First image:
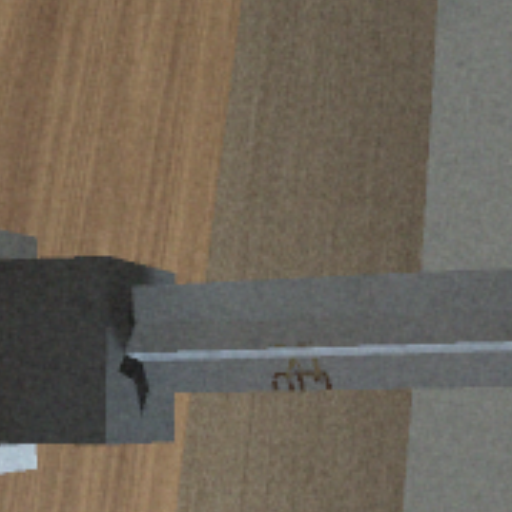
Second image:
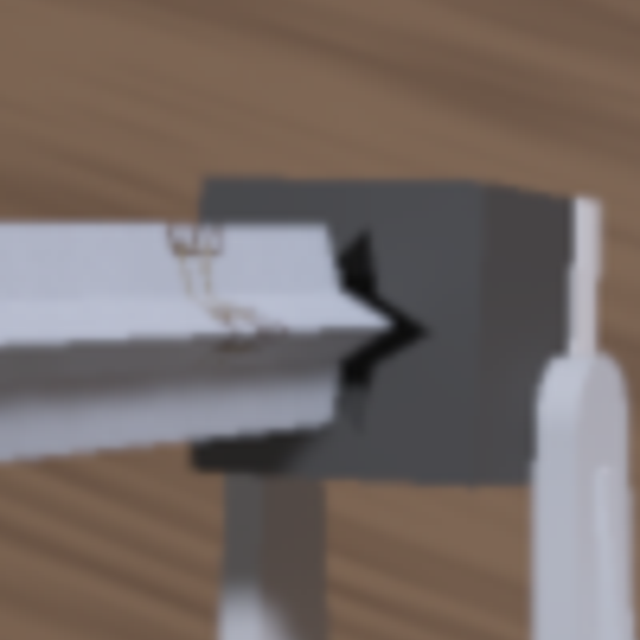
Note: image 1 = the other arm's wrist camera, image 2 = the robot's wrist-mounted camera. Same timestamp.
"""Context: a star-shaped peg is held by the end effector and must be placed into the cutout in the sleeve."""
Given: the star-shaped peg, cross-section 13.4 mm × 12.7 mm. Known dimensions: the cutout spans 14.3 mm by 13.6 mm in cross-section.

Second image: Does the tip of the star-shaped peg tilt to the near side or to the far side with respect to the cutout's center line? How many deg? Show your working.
If it were straight, the star-shaped peg would be seen about 25° from end-on
It's seen about 26° from end-on
Its back end leans 26 - 25 = 1° to the far side, so its tip points to the near side
Answer: 1° to the near side
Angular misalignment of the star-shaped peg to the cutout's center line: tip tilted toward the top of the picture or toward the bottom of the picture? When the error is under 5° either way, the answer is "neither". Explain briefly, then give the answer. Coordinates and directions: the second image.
Tip at [301, 326]
30 mm back along its center line: [81, 336]
If it were straight, that would be at [90, 313]
The difference has a component of 23.9 px toward the bottom of the picture
At about 16.59 px/mm, that's 23.9 / 16.59 = 1.4 mm
Its back end leans asin(1.4 / 30) = 3° that way, so its tip points toward the top of the picture
Answer: neither
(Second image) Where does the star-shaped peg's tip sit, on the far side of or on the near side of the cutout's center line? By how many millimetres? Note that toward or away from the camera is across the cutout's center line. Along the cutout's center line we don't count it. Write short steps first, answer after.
The second image: tip at [301, 326], cutout at [333, 328]
The first image: tip at [146, 335], cutout at [142, 353]
Let g be the gap along the axis, d the offset away from the second image's camera, and s the offset downward in the second image
s ≈ -0.1 mm
In the second image it looks 2.2 mm out along the axis: 0.41 g + 0.91 d = 2.2
In the first image it looks 0.5 mm out along the axis: 0.92 g + 0.03 d - 0.39 s = 0.5
Solving: g = 0.4 mm, d = 2.2 mm
Answer: 2.2 mm to the far side
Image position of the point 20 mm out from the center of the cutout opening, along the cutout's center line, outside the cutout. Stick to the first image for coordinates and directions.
[303, 352]
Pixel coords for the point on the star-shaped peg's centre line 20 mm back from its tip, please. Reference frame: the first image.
[305, 329]
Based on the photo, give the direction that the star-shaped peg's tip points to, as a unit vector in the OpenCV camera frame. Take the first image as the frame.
[-0.93, 0.02, 0.37]
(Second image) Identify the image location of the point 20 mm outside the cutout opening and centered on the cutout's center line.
[202, 321]
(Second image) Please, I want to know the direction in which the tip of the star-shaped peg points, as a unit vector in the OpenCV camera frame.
[0.40, -0.05, 0.91]
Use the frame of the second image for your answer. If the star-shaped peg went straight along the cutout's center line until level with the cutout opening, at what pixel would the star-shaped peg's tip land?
[304, 326]
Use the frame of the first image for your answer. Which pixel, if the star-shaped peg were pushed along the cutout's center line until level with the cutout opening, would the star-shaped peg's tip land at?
[143, 335]
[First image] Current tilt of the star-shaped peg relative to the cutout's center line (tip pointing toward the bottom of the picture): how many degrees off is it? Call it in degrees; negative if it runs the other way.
1
